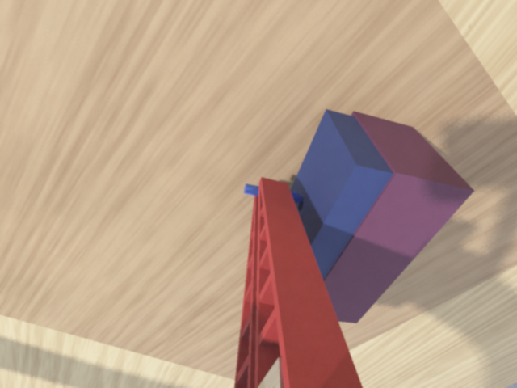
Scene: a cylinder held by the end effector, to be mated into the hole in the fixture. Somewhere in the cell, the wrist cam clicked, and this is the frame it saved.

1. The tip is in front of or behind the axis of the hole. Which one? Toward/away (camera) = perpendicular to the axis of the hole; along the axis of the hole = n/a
in front
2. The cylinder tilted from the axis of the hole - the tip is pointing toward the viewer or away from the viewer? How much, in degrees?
0 degrees
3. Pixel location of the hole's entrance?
(300,204)
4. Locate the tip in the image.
(303,199)
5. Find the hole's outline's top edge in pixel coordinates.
(302,197)
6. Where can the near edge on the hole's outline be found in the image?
(303,205)
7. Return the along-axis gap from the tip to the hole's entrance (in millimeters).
0.2
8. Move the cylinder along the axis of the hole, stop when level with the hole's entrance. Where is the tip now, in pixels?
(303,199)
